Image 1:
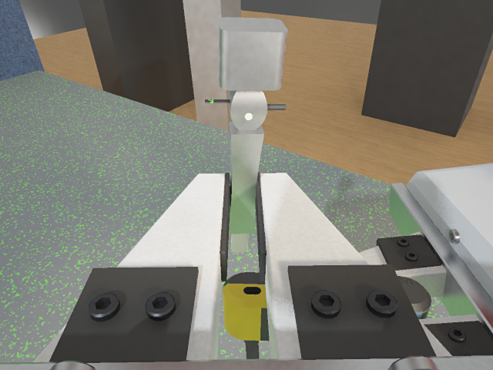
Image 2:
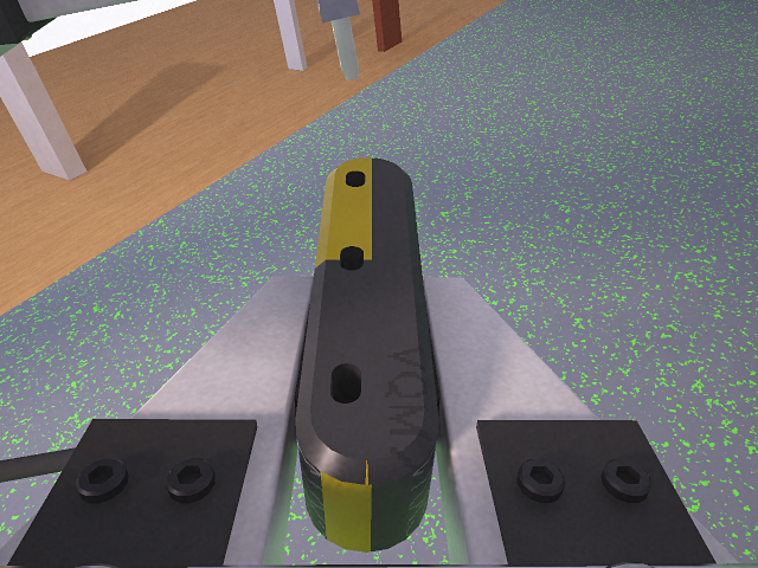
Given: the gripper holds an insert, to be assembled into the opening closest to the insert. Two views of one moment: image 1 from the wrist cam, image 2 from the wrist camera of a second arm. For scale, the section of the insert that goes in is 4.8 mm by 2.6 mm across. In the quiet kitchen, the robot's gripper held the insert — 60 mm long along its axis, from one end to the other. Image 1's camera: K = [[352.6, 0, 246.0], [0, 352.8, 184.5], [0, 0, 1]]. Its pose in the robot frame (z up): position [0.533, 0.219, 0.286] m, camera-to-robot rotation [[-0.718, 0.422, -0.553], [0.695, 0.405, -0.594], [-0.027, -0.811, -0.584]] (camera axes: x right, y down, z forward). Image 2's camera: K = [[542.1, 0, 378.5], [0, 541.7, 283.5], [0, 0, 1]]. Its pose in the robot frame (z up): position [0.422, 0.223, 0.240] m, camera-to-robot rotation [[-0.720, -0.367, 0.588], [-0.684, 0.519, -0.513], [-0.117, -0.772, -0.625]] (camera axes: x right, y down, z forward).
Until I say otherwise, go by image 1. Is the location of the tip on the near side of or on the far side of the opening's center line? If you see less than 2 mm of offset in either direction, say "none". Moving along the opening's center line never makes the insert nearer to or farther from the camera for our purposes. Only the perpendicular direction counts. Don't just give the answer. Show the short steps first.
Image 1: tip at (239, 250), opening at (252, 290)
Image 2: tip at (351, 75), opening at (355, 178)
Let g be the gap along the axis, d the offset away from image 1's camera, and s the offset to the right in image 1
s ≈ -3.8 mm
In image 1 it looks 11.0 mm out along the axis: 0.71 g + 0.7 d + 0.02 s = 11.0
In image 2 it looks -0.4 mm across the axis (right is positive): 1.0 d + 0.01 s = -0.4
Solving: g = 16.0 mm, d = -0.4 mm
Answer: none

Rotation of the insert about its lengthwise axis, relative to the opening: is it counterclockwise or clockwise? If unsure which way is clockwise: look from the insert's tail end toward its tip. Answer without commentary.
Counterclockwise

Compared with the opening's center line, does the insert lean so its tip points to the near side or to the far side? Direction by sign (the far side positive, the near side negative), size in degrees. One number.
10
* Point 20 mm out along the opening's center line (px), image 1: (252, 237)
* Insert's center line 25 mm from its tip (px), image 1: (243, 180)
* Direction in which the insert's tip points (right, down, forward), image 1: [-0.05, 0.78, 0.62]
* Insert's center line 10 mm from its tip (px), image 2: (337, 7)
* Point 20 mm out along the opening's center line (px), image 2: (354, 56)
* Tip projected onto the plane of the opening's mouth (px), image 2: (352, 167)
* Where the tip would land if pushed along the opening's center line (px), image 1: (239, 291)

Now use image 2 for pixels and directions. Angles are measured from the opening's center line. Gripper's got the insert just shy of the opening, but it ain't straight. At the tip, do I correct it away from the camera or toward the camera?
Toward

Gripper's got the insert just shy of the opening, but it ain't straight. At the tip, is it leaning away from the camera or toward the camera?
Away

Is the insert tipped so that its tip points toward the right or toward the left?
Its tip points toward the right.
